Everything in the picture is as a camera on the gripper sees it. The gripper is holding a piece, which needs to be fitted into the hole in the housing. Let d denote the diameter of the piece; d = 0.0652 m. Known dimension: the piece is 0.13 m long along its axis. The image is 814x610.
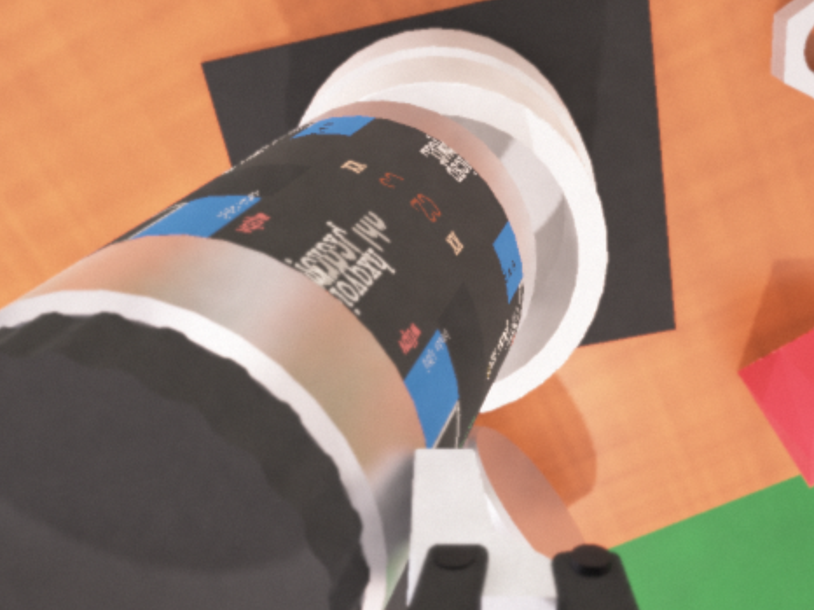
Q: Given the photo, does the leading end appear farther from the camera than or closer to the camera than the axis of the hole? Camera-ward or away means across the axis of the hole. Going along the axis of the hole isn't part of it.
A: closer
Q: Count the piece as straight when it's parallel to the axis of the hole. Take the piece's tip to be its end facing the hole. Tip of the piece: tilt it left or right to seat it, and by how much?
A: Left by 14°
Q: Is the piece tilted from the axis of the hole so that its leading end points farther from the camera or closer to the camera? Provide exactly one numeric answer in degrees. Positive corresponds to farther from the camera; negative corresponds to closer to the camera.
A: -2
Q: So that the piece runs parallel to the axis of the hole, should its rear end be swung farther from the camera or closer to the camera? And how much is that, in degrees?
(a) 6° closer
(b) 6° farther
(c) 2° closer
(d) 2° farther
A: c
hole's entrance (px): (436, 265)
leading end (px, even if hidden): (393, 254)
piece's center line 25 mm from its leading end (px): (358, 292)
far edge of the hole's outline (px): (425, 395)
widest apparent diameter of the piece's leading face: 282 px
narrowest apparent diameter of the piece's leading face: 252 px
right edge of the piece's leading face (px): (527, 277)
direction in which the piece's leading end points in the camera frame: [0.24, -0.53, 0.81]
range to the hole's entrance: 25.2 cm
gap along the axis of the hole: 9.5 mm
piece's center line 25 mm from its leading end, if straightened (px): (388, 293)
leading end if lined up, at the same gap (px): (435, 279)
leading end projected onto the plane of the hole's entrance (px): (394, 241)
